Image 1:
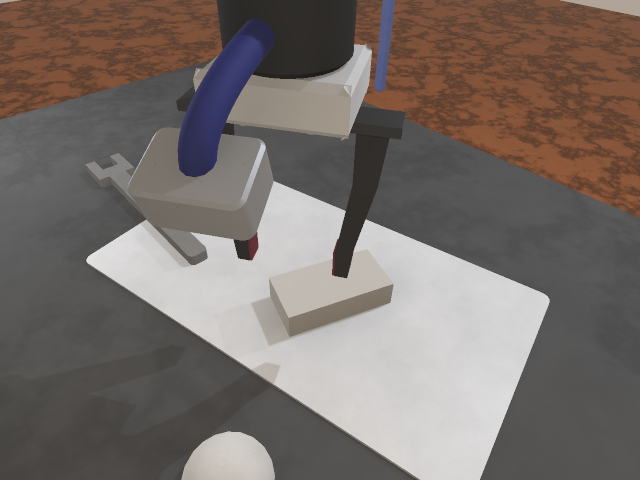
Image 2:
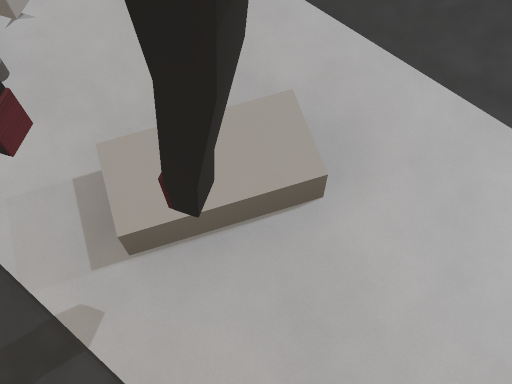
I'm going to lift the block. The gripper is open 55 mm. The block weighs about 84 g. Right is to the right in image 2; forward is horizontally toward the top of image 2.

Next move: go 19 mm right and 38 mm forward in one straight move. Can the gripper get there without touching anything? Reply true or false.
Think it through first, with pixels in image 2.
Path of the gripper's tip: (98, 164) to (163, 68)
Height above the table: 75 mm to 75 mm
Nothing is in the way.
Answer: true
